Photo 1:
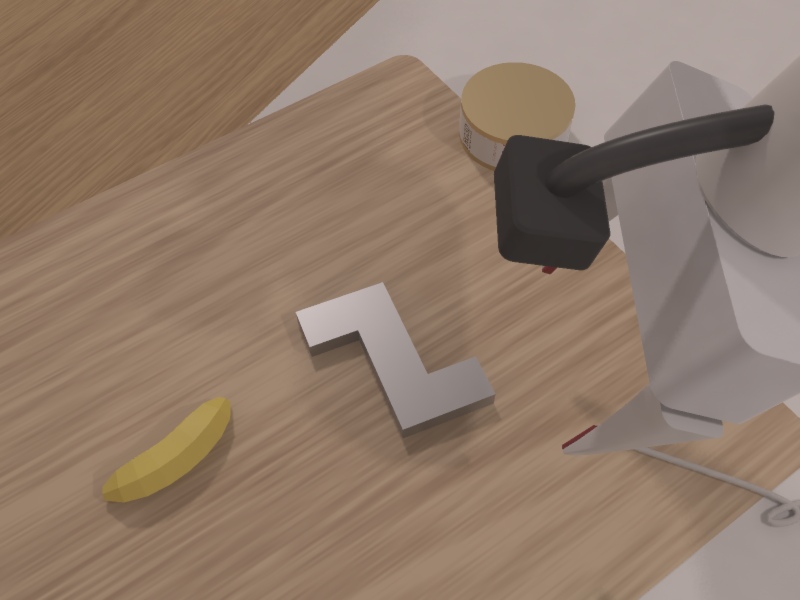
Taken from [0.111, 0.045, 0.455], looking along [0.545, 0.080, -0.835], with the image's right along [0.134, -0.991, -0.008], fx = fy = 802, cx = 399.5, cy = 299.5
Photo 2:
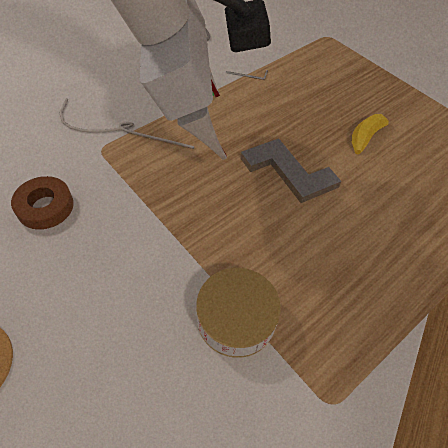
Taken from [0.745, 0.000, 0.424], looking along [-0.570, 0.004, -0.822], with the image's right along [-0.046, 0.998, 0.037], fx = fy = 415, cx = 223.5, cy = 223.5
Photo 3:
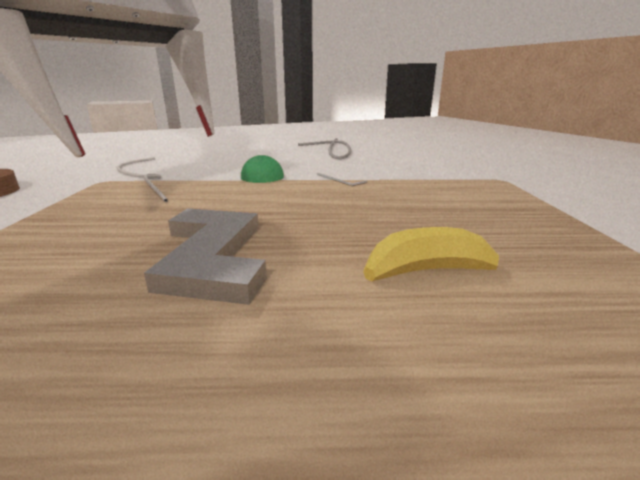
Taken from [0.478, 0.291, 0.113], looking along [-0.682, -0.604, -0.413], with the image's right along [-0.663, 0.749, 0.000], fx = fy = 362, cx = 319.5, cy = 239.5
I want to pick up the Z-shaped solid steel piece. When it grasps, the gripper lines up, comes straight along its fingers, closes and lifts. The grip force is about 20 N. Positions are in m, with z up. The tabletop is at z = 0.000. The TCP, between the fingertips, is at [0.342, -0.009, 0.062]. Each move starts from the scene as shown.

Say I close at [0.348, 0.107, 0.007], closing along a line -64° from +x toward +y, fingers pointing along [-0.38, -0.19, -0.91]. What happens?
It's held firmly, and lifts cleanly.

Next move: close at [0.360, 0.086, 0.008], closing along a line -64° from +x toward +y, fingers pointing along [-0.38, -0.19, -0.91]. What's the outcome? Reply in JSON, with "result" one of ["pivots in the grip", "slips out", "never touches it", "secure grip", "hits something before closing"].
{"result": "secure grip"}

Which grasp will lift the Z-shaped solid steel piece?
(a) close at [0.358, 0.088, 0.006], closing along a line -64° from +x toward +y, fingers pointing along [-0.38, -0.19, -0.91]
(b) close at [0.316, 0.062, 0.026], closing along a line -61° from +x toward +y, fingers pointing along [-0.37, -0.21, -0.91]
(a)

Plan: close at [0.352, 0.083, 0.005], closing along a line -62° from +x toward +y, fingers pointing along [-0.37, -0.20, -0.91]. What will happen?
It's held firmly, and lifts cleanly.

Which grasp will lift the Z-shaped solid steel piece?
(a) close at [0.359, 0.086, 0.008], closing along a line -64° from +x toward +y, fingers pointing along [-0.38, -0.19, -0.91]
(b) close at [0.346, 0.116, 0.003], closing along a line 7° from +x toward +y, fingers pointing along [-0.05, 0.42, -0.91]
(a)
